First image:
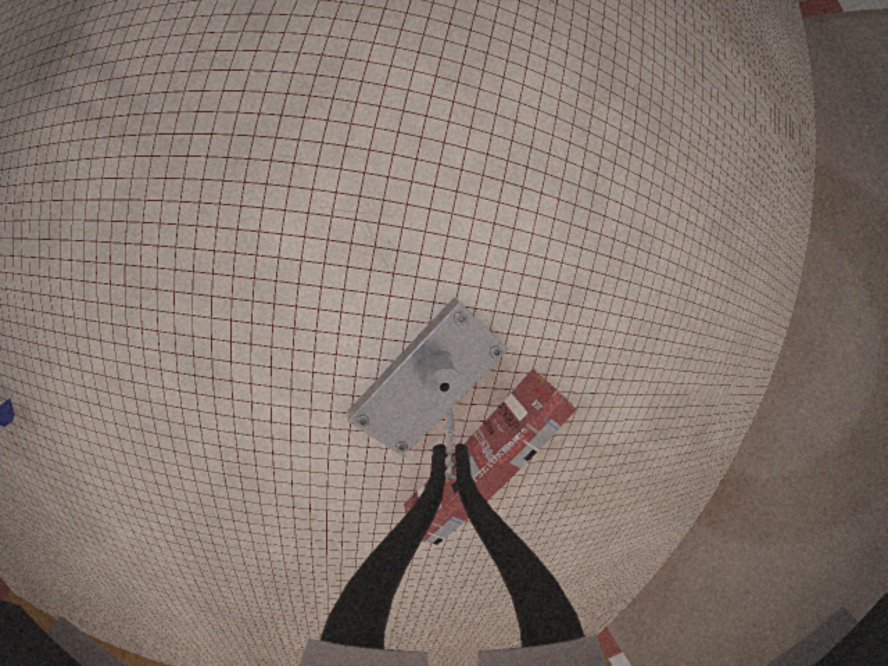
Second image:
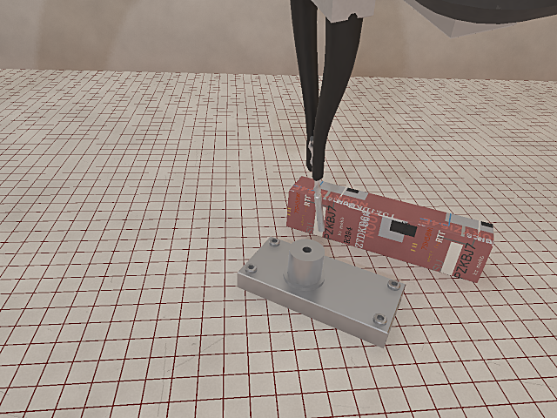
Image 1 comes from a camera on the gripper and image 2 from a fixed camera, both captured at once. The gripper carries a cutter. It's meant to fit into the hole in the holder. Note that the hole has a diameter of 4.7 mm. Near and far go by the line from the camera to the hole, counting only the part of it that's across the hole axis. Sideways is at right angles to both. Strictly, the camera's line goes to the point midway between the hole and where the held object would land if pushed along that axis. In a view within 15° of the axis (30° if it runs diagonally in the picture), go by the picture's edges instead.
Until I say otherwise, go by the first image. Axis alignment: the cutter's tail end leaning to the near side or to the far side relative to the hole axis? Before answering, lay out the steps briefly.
Leading end at (449, 413)
50 mm back along its center line: (450, 460)
If it were straight, that would be at (490, 492)
The difference has a component of 39.0 px to the near side
At about 2.23 px/mm, that's 39.0 / 2.23 = 17.5 mm
Its tail end leans asin(17.5 / 50) = 20° that way, so its leading end points to the far side
=> near side

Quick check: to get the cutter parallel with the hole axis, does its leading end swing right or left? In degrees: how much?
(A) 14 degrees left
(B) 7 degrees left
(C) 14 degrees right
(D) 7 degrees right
B

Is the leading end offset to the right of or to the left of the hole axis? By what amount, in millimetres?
3.2 mm left

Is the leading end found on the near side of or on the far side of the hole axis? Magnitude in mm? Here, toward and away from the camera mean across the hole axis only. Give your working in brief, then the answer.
The first image: leading end at (449, 413), hole at (444, 387)
The second image: leading end at (321, 229), hole at (307, 249)
Let g be the gap along the axis, d the offset away from the first image's camera, and s the offset to the right in the first image
s ≈ -3.2 mm
In the first image it looks 11.0 mm out along the axis: 0.52 g + 0.86 d + 0.02 s = 11.0
In the second image it looks 10.8 mm out along the axis: 0.78 g + 0.46 d + 0.41 s = 10.8
Solving: g = 12.3 mm, d = 5.4 mm
=> 5.4 mm to the far side
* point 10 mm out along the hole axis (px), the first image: (450, 397)
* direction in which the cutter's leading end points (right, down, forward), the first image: [0.01, -0.06, 1.00]
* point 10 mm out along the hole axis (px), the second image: (308, 234)
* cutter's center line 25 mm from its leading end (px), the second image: (318, 198)
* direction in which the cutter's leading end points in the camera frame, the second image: [0.14, 0.61, 0.78]
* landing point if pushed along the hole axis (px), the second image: (318, 248)
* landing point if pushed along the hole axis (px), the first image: (443, 399)

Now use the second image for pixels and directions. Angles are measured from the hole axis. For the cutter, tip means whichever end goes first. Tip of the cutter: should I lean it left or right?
Left.

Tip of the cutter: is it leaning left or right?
Right.
